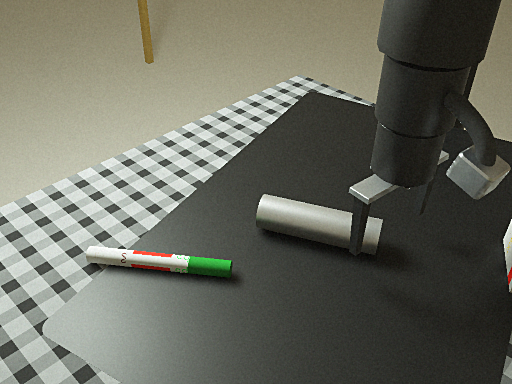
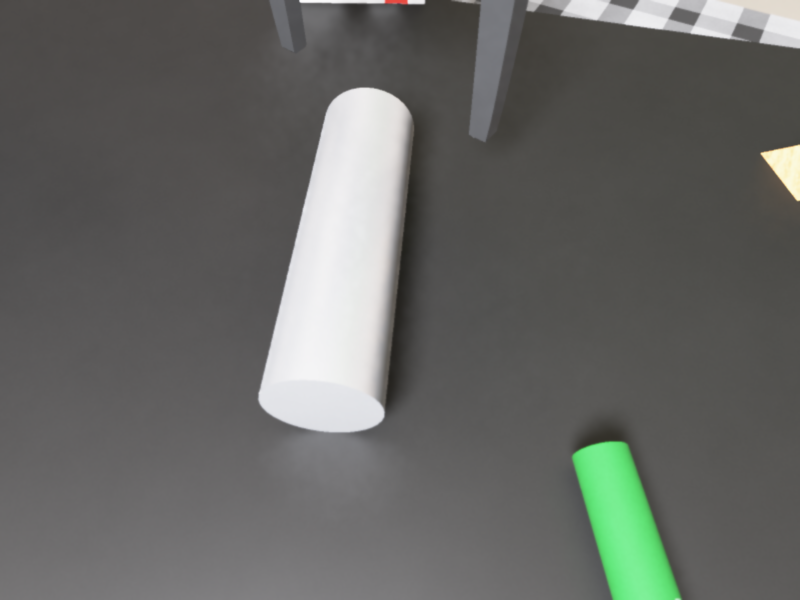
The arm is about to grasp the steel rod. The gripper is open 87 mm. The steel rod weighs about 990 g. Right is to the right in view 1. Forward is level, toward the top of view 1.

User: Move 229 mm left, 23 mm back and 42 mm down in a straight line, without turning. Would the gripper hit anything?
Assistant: Yes.
